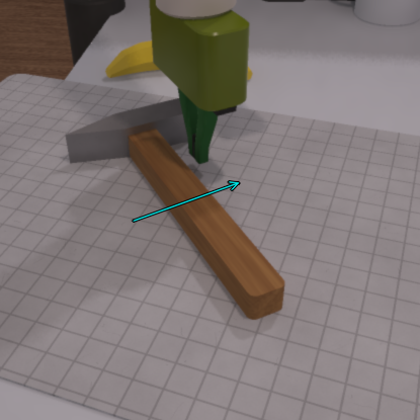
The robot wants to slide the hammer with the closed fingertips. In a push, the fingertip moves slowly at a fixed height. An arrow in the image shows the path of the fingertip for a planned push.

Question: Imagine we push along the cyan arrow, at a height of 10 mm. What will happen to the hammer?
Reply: It slides, and turns counterclockwise by about 35° (seen from above).
